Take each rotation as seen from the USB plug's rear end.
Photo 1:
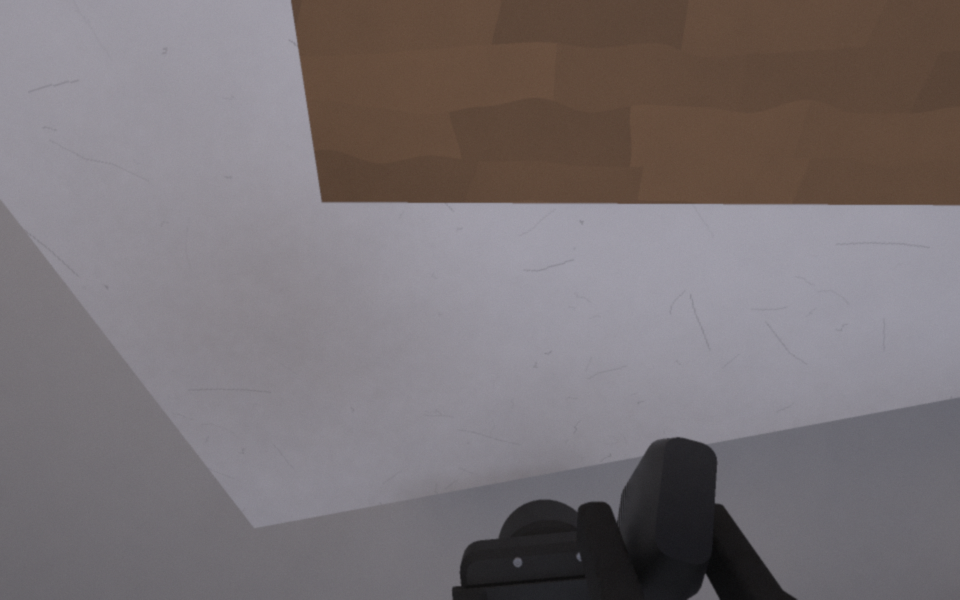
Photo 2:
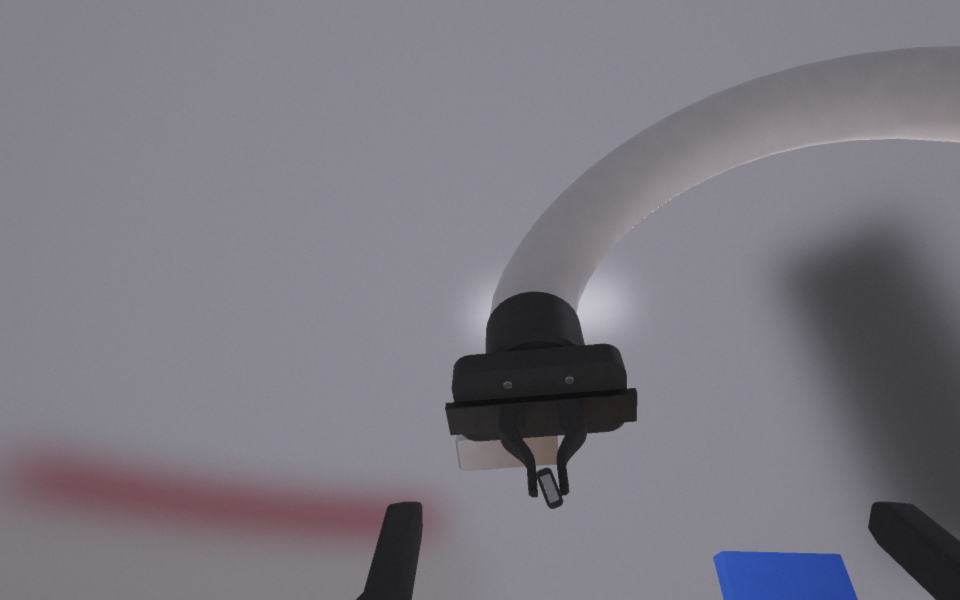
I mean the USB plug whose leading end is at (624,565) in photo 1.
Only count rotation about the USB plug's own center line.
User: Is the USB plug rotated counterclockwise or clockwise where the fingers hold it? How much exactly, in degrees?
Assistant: clockwise, 17 degrees
